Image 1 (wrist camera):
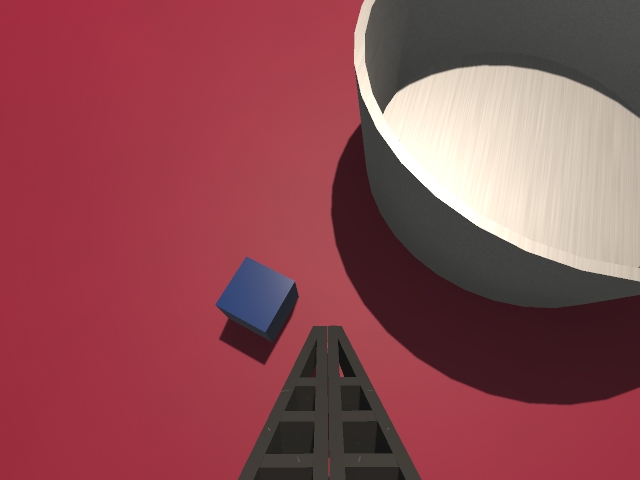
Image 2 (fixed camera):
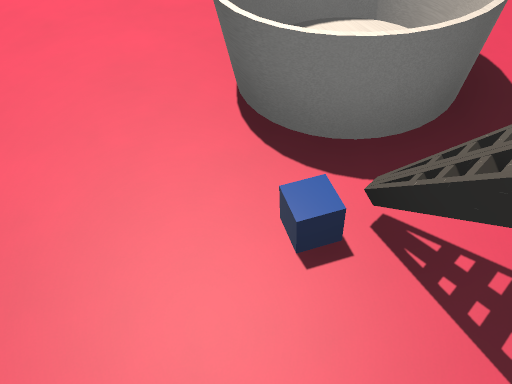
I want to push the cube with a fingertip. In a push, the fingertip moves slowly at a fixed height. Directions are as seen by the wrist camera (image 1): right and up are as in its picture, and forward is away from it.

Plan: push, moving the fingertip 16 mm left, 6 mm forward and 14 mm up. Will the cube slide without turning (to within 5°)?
No.

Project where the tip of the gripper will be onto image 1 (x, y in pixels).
(284, 293)
